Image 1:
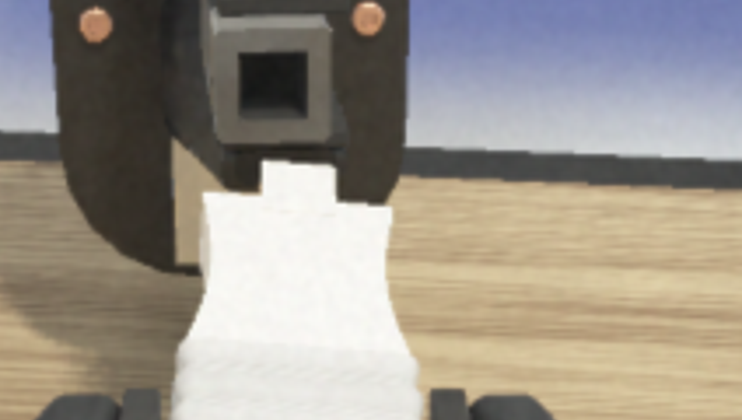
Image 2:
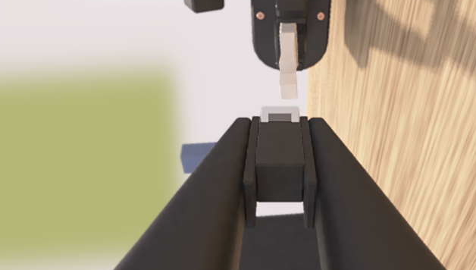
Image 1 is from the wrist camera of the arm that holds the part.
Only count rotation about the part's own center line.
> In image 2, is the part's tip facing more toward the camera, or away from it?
toward
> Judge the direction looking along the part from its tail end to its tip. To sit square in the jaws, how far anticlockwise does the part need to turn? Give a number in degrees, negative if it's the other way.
5
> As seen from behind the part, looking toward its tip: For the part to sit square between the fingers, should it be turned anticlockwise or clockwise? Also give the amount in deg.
5 degrees anticlockwise
